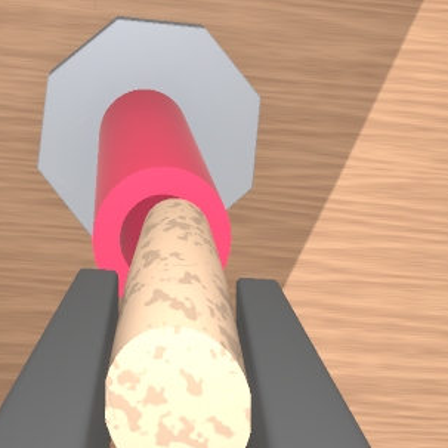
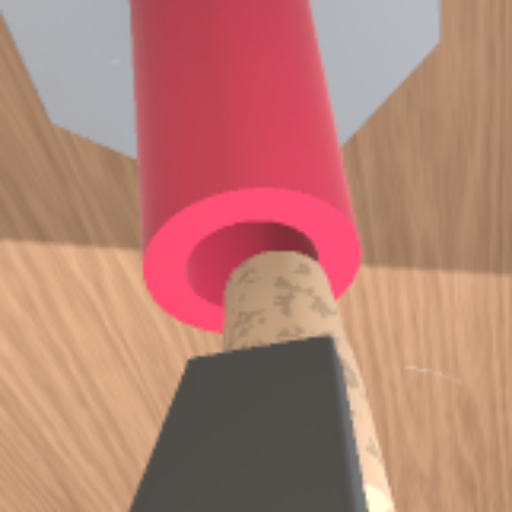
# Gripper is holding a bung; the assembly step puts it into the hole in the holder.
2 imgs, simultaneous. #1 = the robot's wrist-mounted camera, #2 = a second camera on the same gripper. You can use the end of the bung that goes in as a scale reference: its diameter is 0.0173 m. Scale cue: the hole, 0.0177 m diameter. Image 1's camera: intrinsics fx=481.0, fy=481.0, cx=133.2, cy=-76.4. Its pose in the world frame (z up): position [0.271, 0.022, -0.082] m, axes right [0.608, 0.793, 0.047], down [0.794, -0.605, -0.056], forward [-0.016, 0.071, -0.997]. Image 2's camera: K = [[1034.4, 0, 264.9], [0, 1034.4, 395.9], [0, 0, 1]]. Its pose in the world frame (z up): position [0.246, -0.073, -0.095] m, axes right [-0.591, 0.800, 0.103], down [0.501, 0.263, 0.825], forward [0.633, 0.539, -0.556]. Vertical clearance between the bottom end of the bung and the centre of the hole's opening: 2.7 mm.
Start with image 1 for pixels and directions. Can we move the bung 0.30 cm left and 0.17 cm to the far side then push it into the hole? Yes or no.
No. Swing the bung's tail end 7.2° right and 3.1° to the far side, pivoting on its tip. Then make that move, and push it straight in.
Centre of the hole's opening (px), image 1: (162, 238)
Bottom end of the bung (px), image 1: (176, 233)
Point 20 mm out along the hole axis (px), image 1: (175, 310)
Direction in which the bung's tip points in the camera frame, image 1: [0.09, 0.08, 0.99]
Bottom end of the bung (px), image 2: (276, 290)
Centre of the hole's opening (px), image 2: (252, 267)
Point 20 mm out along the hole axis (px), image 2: (268, 392)
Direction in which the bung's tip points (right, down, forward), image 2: [-0.09, -0.74, 0.66]
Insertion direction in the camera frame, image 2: [-0.10, -0.82, 0.56]
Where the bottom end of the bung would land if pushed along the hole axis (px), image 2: (274, 275)
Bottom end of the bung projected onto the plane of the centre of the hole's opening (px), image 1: (174, 226)
